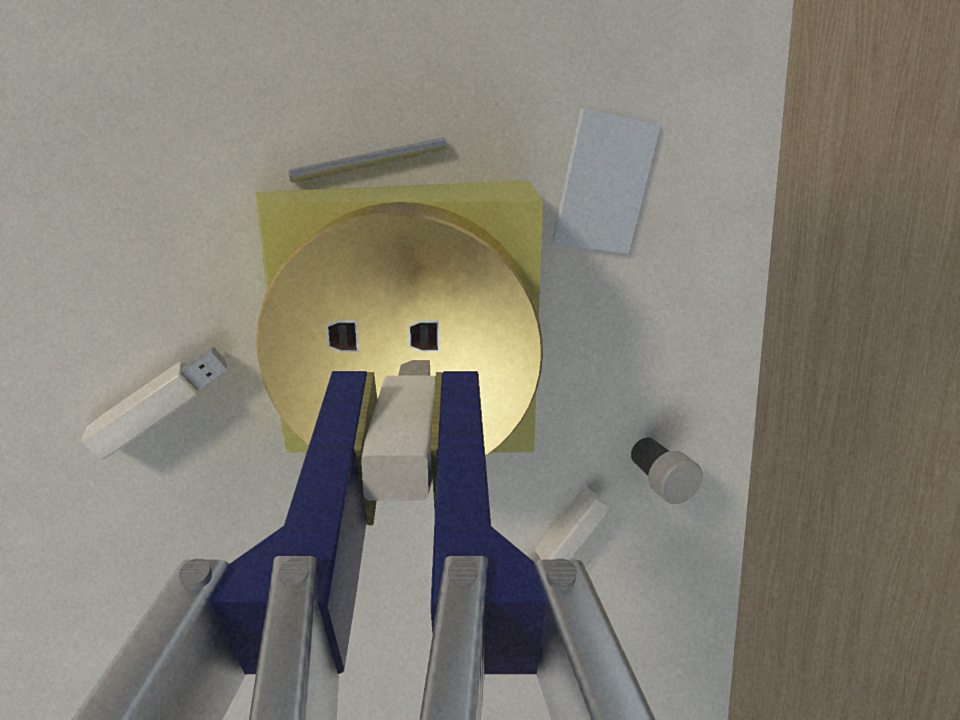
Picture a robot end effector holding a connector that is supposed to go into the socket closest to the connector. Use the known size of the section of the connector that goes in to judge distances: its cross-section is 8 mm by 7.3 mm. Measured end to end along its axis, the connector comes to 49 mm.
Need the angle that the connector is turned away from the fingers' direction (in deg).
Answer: 19.3°
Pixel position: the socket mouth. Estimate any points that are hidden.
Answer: (423, 336)
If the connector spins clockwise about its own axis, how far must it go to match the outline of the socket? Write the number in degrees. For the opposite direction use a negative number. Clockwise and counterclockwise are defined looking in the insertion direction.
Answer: 0.0
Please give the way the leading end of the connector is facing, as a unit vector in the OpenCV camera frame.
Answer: [0.00, -0.36, 0.93]
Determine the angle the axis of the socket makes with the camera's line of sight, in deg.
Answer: 19.8°
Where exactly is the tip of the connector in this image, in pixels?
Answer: (415, 374)
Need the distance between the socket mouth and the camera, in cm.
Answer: 20.0 cm
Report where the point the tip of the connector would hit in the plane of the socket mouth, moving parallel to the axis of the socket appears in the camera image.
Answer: (423, 335)
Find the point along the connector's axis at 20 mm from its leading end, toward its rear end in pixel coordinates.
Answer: (409, 409)
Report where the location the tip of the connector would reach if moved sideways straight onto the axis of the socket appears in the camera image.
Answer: (415, 375)
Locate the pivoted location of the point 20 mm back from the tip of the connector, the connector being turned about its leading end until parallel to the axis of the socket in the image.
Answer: (408, 408)
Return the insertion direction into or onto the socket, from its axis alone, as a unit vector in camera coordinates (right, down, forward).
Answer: [0.00, -0.36, 0.93]
